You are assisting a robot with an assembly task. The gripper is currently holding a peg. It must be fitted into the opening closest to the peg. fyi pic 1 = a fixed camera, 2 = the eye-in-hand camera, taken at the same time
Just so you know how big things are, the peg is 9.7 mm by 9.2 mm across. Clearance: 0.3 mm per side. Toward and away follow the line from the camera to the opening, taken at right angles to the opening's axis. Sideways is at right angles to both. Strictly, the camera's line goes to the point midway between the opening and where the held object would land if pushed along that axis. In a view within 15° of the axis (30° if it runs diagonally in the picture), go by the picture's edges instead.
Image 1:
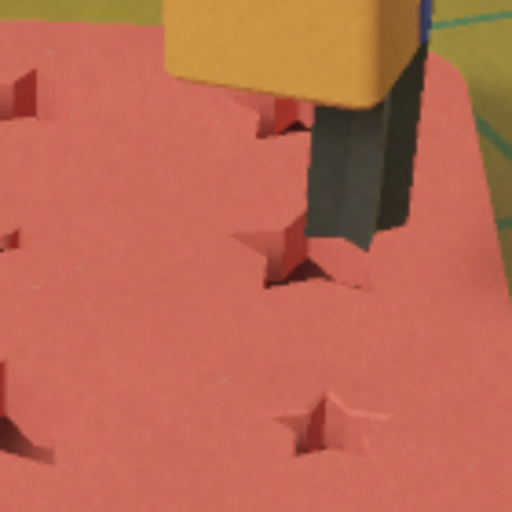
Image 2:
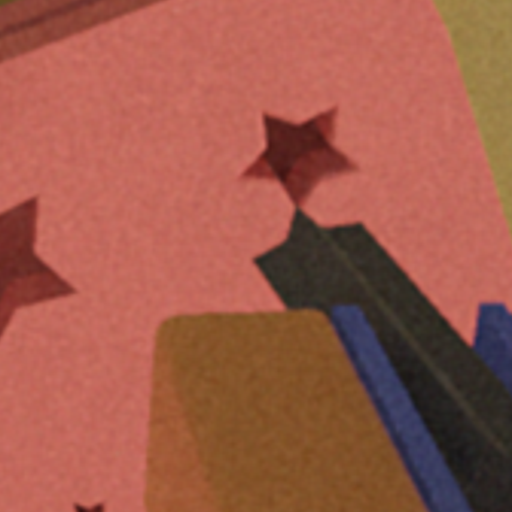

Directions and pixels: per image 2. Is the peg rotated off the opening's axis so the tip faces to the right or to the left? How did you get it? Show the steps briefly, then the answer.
Tip at (309, 255)
30 mm back along its center line: (446, 431)
If it were straight, that would be at (414, 445)
The difference has a component of 34.8 px to the right
At about 14.9 px/mm, that's 34.8 / 14.9 = 2.3 mm
Its tail end leans asin(2.3 / 30) = 4° that way, so its tip points to the left
Final answer: Left
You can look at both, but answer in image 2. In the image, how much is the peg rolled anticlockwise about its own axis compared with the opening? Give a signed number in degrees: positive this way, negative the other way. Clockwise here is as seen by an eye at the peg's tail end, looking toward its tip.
-21
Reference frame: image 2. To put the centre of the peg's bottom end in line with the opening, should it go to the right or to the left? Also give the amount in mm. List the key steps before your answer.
Tip at (309, 255), opening at (297, 156)
Gap along the axis ≈ 19.7 mm
Pushed straight in, it lands at (259, 164)
Its miss has a component of 37.1 px to the left
Scale that way ≈ 10.9 px/mm
Offset = 37.1 / 10.9 = 3.4 mm
Final answer: Right, 3.4 mm
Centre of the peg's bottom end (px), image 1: (350, 222)
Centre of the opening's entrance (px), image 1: (330, 426)
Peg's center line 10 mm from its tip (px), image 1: (360, 127)
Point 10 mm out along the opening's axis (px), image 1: (337, 335)
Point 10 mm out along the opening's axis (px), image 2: (324, 199)
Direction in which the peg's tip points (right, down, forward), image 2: [-0.08, -0.34, 0.94]
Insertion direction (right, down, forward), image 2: [-0.01, -0.37, 0.93]
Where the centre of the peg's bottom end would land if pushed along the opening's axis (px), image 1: (334, 404)
